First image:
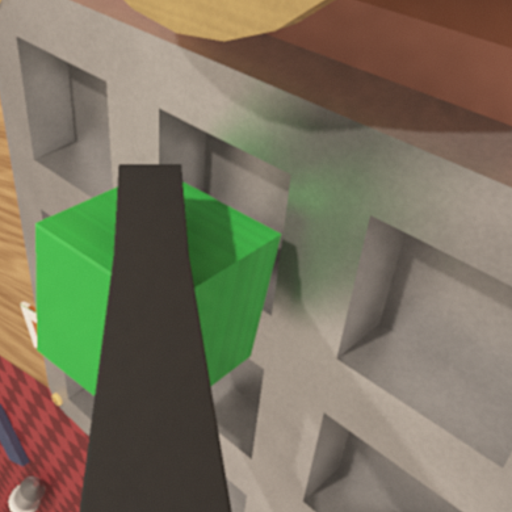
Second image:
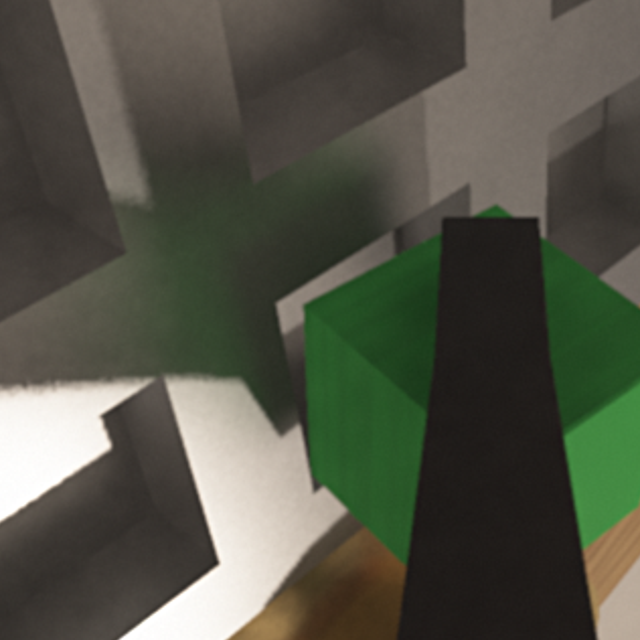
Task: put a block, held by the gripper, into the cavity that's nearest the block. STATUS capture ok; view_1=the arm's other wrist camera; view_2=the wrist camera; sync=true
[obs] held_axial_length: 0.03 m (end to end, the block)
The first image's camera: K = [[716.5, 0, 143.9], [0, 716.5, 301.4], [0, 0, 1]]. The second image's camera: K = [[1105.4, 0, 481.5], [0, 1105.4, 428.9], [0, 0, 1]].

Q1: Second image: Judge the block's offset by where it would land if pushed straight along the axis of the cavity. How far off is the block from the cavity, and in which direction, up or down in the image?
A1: 1 mm up
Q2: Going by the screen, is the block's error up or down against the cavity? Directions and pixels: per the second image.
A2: The error is up on the screen.
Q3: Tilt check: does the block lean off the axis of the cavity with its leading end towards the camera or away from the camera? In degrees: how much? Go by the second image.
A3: Towards, 2°
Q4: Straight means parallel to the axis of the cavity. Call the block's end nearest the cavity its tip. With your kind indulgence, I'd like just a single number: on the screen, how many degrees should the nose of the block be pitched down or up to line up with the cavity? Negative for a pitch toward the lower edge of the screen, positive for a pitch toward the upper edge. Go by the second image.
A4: -8°
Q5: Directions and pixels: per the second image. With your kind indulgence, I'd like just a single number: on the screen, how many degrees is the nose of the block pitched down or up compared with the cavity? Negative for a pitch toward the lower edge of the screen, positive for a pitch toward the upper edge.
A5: +8°
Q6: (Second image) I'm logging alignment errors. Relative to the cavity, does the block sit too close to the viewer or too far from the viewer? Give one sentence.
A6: It sits too close to the viewer.
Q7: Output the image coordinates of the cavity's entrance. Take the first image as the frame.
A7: (215, 213)
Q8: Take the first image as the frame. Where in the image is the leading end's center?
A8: (206, 262)
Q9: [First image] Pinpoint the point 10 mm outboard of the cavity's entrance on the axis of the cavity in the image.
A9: (177, 235)
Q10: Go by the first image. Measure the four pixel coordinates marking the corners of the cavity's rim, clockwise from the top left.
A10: (158, 107), (291, 174), (271, 316), (159, 242)
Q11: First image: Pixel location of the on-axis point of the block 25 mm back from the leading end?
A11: (110, 320)
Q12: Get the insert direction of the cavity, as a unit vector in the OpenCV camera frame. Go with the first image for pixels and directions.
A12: [0.74, -0.46, 0.48]
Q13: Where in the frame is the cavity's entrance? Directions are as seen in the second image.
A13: (390, 341)
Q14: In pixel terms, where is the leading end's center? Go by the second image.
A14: (399, 340)
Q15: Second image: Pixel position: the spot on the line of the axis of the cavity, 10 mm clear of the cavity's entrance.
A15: (448, 376)
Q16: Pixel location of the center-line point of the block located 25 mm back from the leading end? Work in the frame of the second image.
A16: (550, 468)
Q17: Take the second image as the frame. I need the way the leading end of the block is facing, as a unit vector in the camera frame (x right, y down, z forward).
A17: [-0.68, -0.59, 0.43]
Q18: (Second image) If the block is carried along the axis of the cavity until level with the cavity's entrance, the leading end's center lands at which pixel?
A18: (362, 319)
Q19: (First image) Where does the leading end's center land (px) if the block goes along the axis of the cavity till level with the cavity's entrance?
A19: (229, 248)
